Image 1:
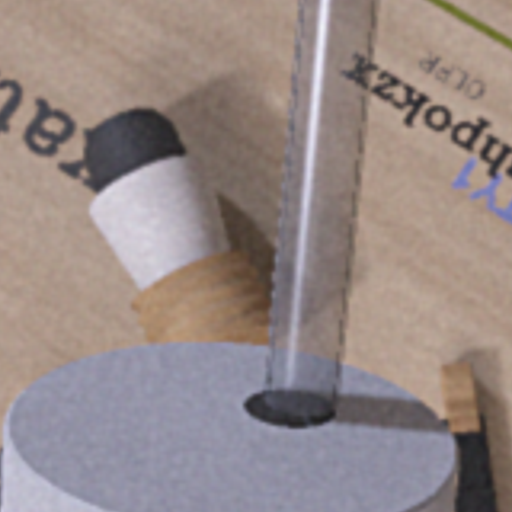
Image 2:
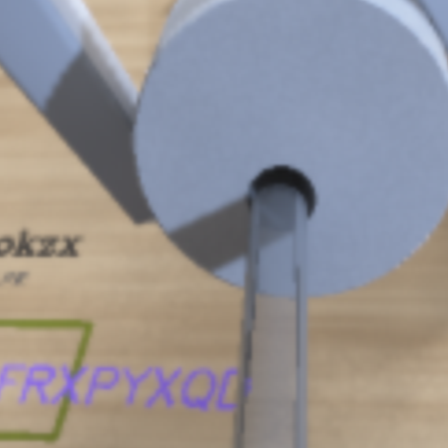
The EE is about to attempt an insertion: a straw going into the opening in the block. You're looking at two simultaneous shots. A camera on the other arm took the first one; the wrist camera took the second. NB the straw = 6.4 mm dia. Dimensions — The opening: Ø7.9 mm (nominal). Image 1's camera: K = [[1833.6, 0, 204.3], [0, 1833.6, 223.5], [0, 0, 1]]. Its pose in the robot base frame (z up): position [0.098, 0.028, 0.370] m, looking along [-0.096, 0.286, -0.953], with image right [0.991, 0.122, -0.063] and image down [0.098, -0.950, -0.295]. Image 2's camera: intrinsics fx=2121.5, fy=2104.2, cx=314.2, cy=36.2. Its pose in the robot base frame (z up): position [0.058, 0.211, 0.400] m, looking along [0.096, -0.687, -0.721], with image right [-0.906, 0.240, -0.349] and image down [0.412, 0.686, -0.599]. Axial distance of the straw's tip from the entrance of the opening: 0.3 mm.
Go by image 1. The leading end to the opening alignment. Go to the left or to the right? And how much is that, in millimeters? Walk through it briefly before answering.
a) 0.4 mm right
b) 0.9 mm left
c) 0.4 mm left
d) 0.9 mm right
Leading end at [301, 401], opening at [290, 408]
Gap along the axis ≈ 0.3 mm
Pushed straight in, it lands at [300, 404]
Its miss has a component of 10.3 px to the right
Scale that way ≈ 11.83 px/mm
Offset = 10.3 / 11.83 = 0.9 mm
So: b
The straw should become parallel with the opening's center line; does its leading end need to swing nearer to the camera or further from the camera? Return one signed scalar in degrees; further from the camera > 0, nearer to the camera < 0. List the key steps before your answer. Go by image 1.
If it were straight, the straw would be seen about 66° from end-on
It's seen about 68° from end-on
Its tail end leans 68 - 66 = 2° further from the camera, so its leading end points nearer to the camera
So: 2
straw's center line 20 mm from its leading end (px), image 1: [322, 174]
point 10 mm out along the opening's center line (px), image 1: [299, 297]
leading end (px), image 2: [278, 210]
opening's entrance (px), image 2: [281, 198]
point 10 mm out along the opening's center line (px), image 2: [279, 224]
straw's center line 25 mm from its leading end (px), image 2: [275, 290]
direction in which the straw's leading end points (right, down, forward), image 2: [0.00, -0.25, 0.97]
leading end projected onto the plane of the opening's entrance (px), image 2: [278, 209]
